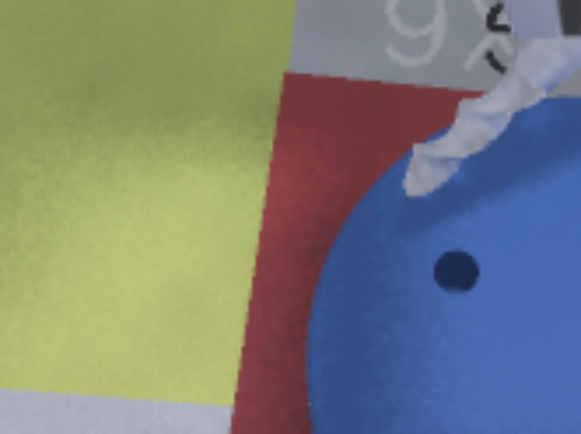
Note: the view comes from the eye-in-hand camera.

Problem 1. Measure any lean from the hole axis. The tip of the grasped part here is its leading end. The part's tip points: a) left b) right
a

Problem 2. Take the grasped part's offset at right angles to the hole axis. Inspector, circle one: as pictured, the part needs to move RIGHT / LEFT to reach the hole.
Right
